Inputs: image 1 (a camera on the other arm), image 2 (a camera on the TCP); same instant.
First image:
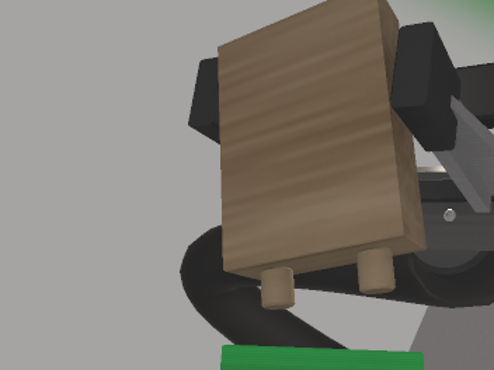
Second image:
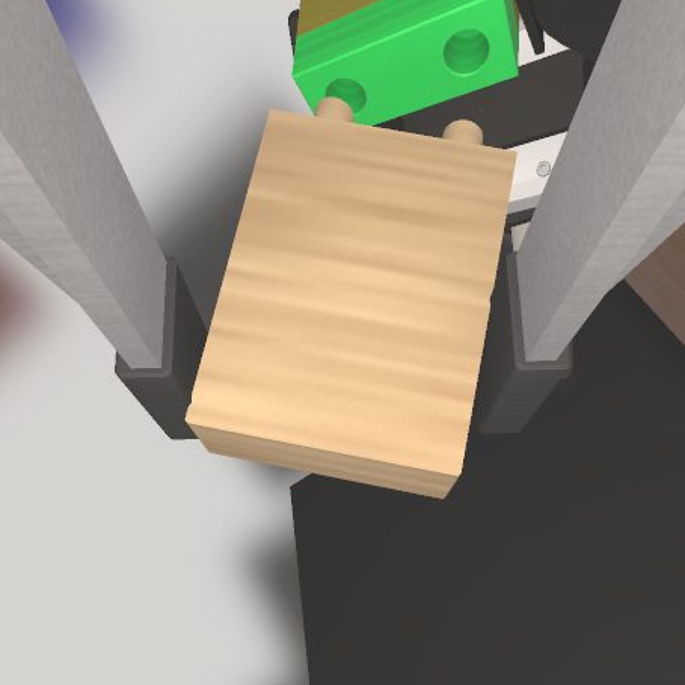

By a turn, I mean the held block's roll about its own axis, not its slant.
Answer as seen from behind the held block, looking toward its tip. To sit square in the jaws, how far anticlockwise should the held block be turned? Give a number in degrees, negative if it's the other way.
0
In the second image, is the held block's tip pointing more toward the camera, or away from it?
away
